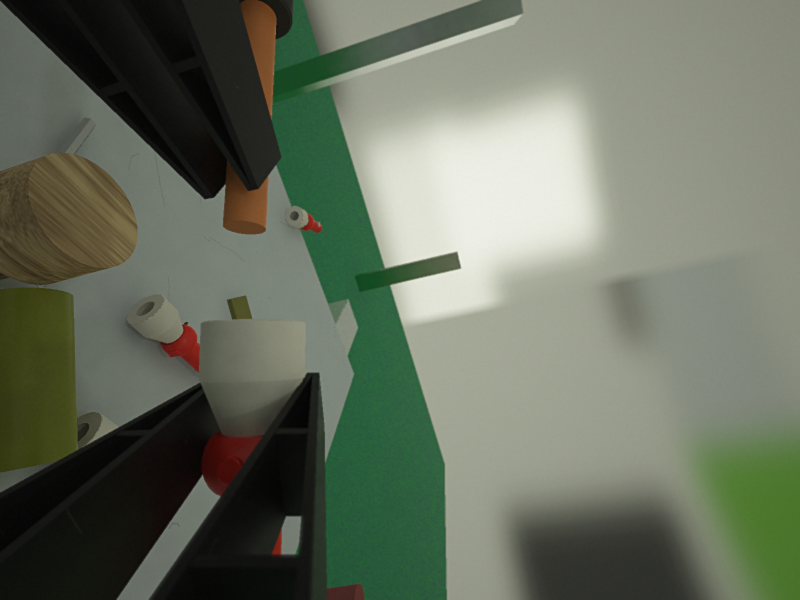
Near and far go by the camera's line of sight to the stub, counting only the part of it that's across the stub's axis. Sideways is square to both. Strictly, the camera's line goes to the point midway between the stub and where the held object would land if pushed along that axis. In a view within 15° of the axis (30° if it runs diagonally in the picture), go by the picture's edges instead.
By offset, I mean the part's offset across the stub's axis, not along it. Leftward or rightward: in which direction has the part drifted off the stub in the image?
Rightward
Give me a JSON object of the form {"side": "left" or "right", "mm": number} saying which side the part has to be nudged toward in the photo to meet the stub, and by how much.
{"side": "left", "mm": 3}
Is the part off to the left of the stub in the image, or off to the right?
It's off to the right.
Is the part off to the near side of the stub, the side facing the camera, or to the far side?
near
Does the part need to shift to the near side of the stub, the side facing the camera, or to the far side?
far
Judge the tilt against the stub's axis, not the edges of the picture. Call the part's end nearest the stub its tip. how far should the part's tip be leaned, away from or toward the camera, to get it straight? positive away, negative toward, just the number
+3.1°
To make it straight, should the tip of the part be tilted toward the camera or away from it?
The tip should be tilted 3.1° away from the camera.
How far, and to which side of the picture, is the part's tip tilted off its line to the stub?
1.9° to the left
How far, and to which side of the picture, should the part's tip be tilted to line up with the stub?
1.9° to the right
